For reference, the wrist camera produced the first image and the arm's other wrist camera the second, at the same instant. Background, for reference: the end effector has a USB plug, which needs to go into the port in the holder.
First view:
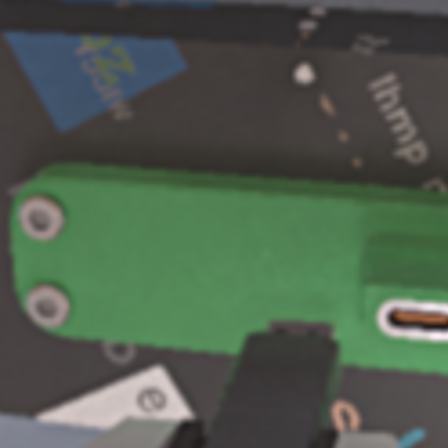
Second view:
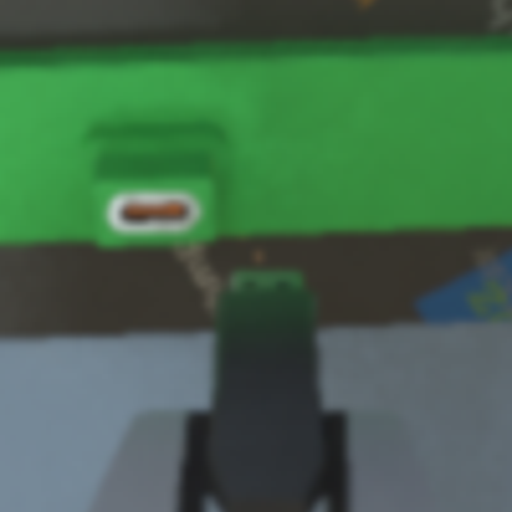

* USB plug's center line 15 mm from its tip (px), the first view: [281, 391]
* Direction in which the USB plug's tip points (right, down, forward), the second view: [-0.02, -0.46, 0.89]

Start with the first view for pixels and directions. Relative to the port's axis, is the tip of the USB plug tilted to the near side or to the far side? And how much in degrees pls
1° to the far side
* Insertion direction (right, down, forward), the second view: [-0.07, -0.46, 0.89]
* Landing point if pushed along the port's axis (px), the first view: [319, 287]
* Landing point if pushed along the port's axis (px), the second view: [261, 233]
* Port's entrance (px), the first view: [420, 320]
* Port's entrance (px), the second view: [154, 212]

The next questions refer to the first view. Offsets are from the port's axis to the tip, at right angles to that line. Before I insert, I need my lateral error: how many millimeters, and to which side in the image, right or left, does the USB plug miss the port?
13.2 mm, left

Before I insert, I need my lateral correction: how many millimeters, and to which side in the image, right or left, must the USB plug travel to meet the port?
13.2 mm, right

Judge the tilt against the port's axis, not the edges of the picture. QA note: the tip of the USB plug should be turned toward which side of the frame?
Right
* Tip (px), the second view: [266, 280]
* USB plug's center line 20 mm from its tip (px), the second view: [266, 375]
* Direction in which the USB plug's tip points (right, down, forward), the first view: [0.08, -0.36, 0.93]
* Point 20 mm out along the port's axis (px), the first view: [400, 399]
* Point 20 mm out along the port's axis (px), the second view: [152, 295]
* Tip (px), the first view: [301, 329]

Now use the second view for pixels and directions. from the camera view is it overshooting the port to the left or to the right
to the right

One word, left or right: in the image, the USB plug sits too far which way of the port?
right
